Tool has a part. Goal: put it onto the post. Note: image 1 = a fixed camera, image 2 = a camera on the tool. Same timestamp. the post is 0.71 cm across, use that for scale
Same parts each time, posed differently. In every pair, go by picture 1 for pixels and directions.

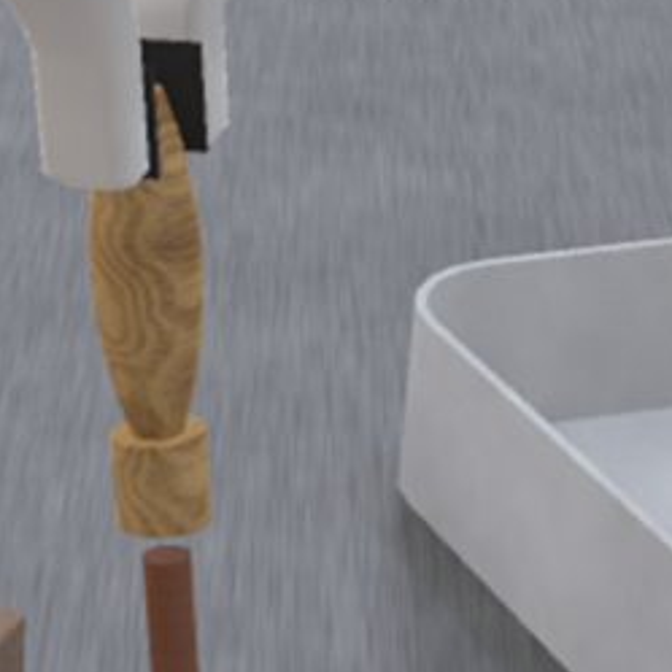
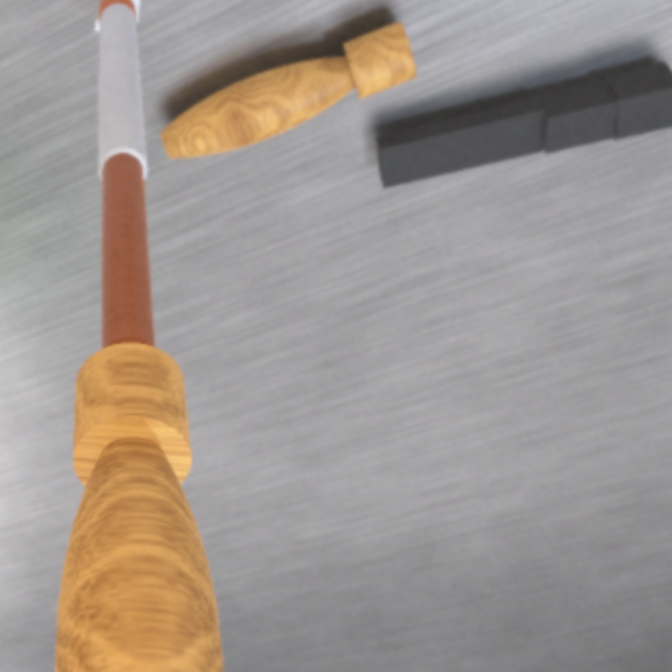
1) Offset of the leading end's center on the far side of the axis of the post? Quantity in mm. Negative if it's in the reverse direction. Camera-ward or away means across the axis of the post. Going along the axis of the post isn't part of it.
0
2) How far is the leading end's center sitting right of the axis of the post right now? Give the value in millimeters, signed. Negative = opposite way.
0
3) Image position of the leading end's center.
[164, 520]
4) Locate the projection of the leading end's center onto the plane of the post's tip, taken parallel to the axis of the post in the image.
[166, 554]

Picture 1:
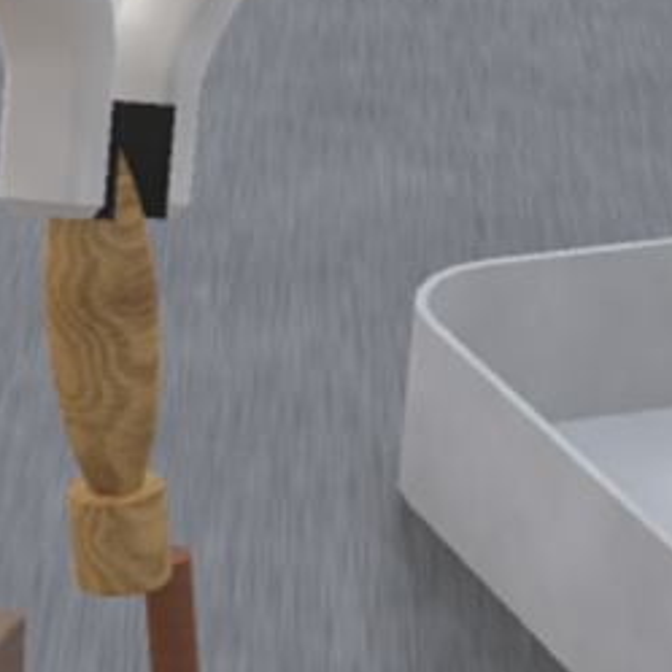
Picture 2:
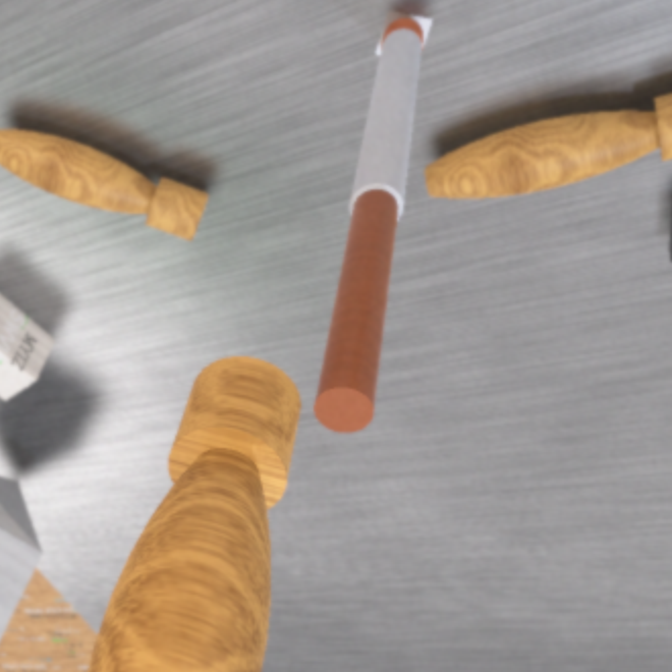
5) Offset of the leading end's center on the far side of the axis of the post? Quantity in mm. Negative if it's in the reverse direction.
-10
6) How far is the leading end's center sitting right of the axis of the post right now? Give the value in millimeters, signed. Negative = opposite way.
-6
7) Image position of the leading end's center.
[123, 578]
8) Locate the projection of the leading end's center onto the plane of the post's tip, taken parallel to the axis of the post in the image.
[123, 586]

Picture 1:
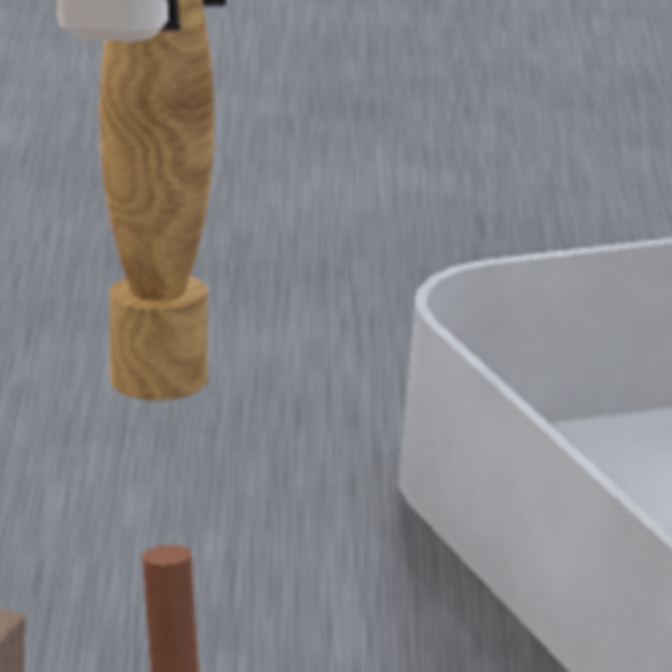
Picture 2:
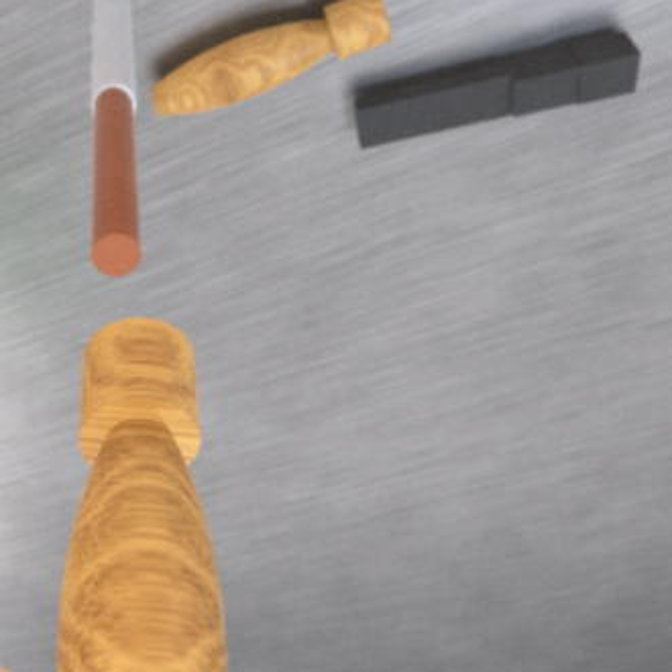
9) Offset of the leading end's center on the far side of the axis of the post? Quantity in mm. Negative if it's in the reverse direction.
3
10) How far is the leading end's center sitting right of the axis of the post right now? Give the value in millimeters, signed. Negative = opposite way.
1
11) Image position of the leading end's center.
[158, 382]
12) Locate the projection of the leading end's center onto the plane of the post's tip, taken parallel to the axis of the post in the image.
[170, 547]

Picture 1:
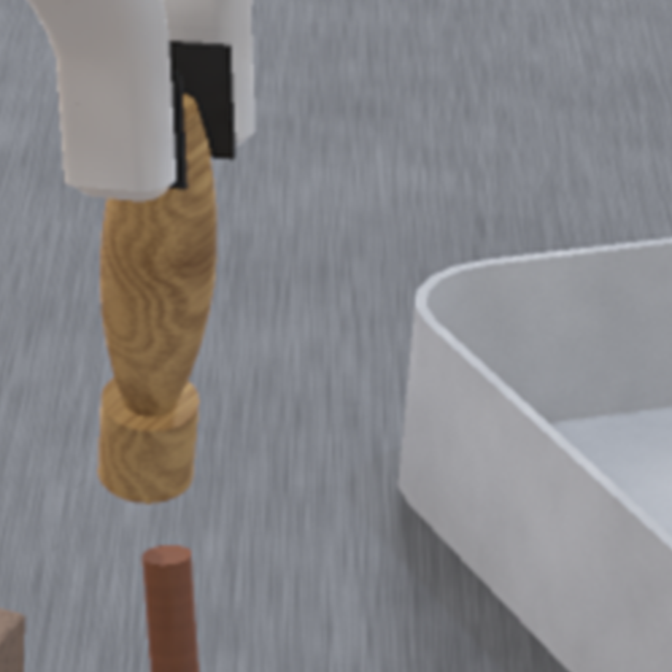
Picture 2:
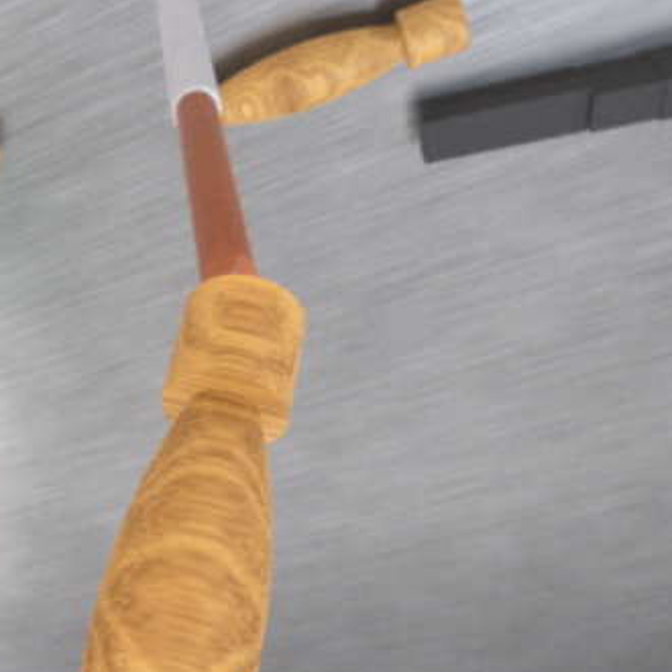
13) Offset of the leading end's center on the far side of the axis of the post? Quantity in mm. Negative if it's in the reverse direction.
2
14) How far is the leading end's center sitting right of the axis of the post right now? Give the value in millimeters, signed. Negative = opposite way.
-2
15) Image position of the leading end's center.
[145, 473]
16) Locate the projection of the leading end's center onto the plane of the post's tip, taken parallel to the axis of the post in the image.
[151, 551]

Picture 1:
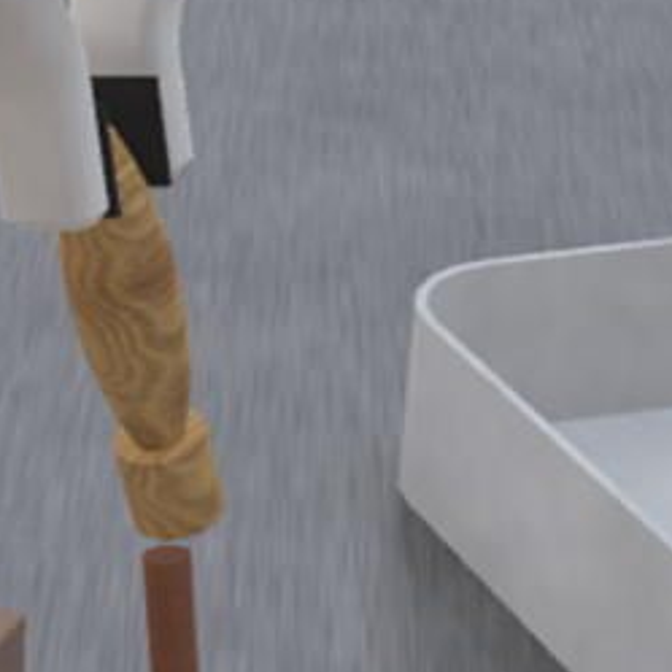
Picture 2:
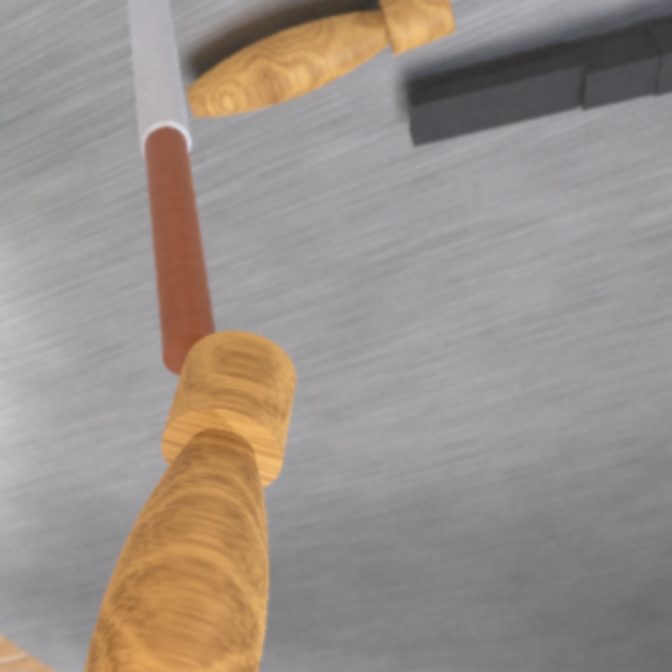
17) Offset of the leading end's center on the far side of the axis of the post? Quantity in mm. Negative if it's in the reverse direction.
5
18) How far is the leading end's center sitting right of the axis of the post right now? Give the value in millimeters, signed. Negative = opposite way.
2
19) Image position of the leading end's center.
[179, 513]
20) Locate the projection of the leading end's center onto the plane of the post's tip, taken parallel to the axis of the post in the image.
[181, 539]

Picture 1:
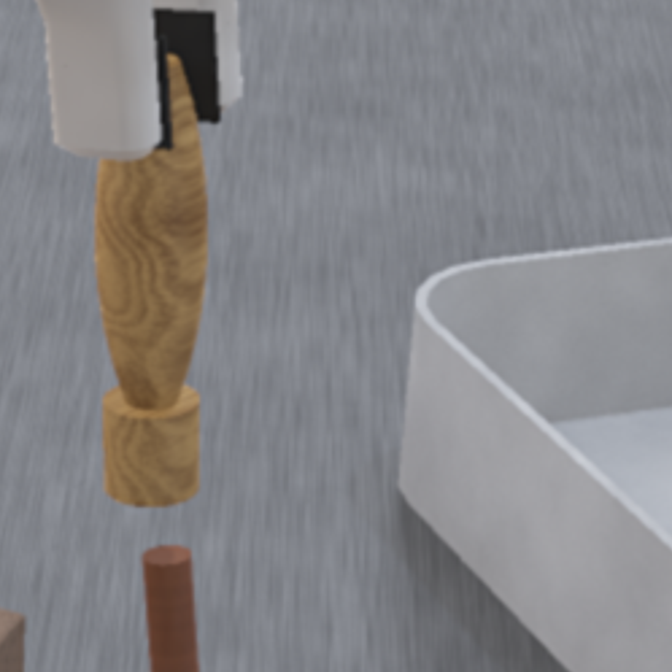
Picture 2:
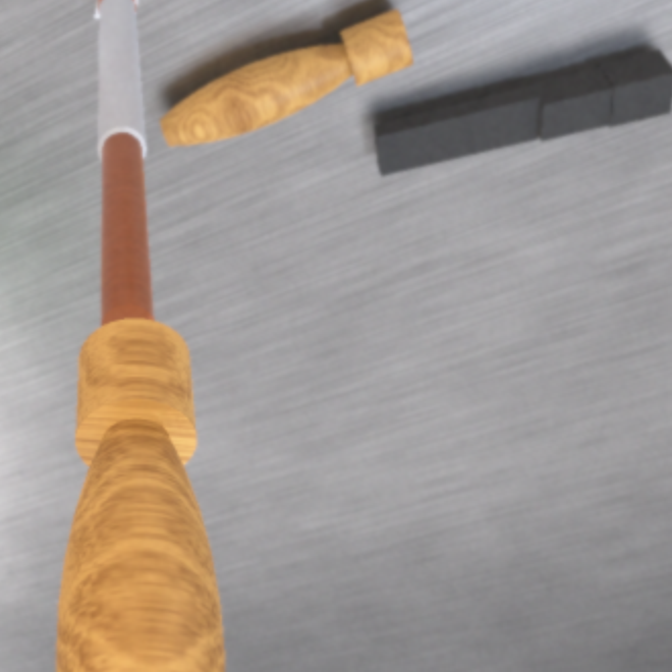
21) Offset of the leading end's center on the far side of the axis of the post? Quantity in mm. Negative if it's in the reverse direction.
2
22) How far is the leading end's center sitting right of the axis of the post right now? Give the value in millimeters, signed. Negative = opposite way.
-1
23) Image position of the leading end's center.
[151, 488]
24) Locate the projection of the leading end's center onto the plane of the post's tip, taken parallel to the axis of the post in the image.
[156, 551]
